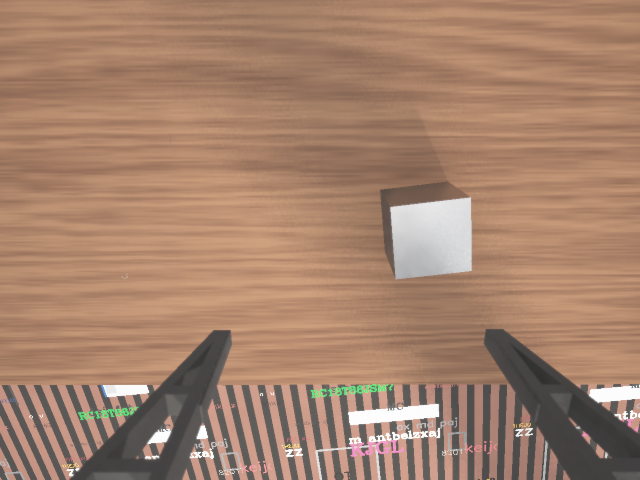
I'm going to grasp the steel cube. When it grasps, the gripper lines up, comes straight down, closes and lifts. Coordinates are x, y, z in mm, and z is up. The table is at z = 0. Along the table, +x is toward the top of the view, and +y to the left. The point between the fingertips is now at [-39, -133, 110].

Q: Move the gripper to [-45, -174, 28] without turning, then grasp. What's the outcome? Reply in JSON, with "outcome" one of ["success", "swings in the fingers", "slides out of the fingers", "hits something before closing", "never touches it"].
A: {"outcome": "success"}

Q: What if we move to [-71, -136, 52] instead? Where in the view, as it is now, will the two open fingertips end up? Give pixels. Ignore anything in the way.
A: [268, 329] and [433, 328]

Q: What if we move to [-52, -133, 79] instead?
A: [250, 322] and [449, 321]

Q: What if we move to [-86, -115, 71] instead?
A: [216, 382] and [393, 381]

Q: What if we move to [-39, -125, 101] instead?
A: [212, 325] and [449, 324]

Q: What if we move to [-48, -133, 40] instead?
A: [264, 271] and [426, 270]

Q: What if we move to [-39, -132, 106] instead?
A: [229, 330] and [476, 329]

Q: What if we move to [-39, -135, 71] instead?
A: [257, 282] and [453, 281]

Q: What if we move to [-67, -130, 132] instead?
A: [211, 474] and [491, 473]
